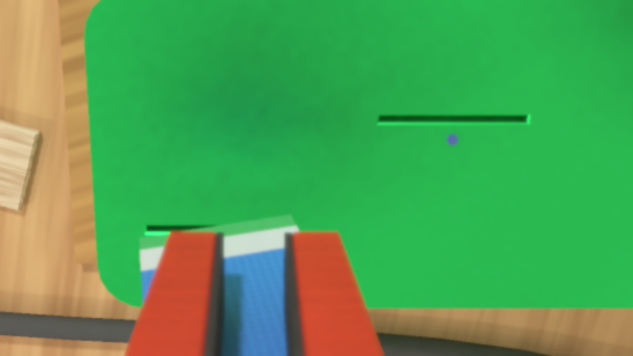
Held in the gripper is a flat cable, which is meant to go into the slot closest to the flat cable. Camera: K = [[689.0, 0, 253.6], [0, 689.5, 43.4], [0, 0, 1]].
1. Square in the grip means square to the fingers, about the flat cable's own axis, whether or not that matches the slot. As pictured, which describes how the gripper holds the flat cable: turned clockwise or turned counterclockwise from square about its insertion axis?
It's held turned counterclockwise from square.

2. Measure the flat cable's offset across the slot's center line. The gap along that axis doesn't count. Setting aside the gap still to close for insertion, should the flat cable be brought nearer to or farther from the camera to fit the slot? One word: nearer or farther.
farther

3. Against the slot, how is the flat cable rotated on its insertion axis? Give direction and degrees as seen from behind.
Anticlockwise 4°

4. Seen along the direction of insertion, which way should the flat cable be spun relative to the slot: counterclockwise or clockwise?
It should be spun clockwise.

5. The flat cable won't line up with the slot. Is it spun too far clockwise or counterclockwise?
It's spun 4° too far counterclockwise.

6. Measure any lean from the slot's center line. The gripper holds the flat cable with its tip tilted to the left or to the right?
The tip is tilted to the left.
